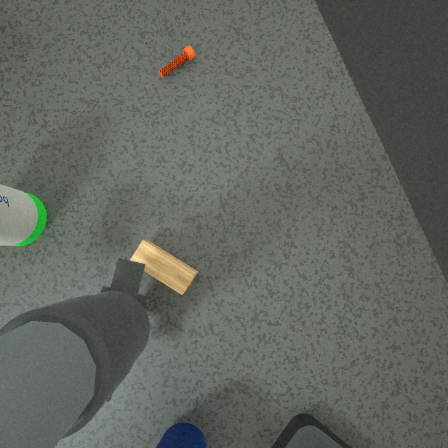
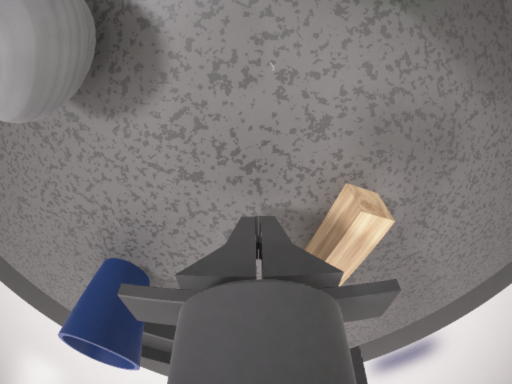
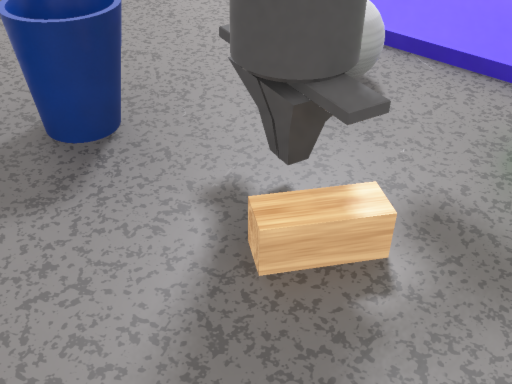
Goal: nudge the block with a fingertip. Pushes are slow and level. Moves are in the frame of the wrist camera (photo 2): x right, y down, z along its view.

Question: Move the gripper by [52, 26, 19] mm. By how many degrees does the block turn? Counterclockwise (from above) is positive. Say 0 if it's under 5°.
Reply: 36
